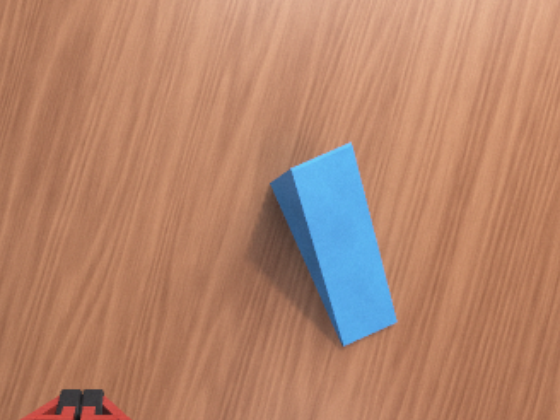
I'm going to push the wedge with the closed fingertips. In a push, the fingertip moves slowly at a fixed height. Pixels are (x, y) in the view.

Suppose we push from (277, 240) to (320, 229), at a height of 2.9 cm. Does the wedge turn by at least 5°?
No.

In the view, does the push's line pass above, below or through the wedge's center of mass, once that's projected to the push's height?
Through it

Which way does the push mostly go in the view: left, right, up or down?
right
